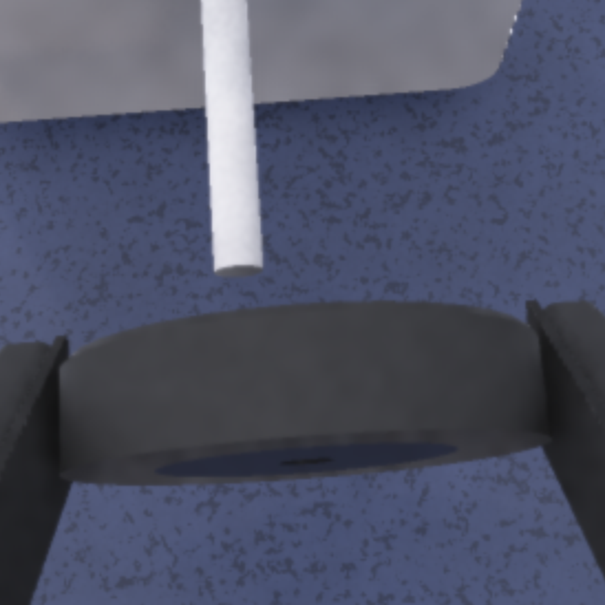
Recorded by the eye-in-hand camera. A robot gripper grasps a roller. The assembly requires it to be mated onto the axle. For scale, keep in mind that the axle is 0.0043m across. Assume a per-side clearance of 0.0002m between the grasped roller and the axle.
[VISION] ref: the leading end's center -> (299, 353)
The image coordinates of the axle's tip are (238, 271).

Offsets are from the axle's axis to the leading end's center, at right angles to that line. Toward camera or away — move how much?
2.2 mm toward the camera.

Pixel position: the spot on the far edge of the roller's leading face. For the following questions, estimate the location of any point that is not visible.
(296, 388)

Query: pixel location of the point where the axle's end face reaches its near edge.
(237, 265)

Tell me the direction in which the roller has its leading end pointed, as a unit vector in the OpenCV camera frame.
[-0.07, -0.95, 0.32]

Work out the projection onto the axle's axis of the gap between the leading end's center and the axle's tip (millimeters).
7.1 mm

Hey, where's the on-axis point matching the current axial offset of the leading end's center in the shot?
(243, 352)

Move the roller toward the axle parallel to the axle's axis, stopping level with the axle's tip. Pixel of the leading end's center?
(293, 273)

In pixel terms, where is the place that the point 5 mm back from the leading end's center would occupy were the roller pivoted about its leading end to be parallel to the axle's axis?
(303, 411)
